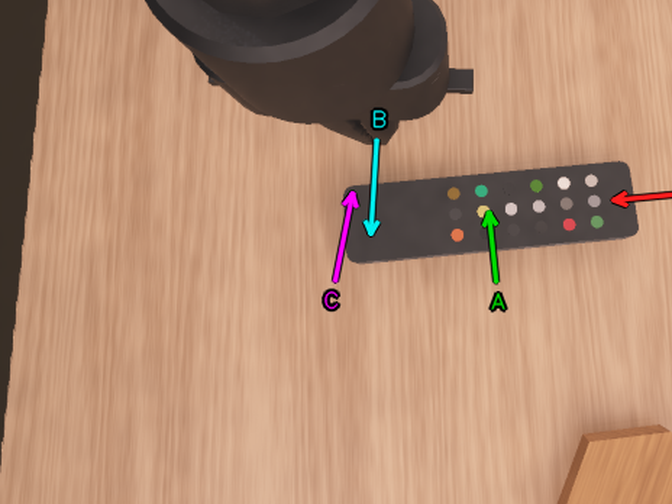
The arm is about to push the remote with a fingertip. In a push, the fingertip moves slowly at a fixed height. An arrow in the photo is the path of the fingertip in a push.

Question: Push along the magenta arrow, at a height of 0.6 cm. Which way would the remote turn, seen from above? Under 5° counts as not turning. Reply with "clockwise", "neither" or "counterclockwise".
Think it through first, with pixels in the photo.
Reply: The push goes from (335, 280) to (352, 193).
In the photo, it goes mostly up.
The center of mass is at (489, 213).
The push's line passes left of the center of mass.
Pushing up, left of the center of mass, turns it clockwise.
Answer: clockwise
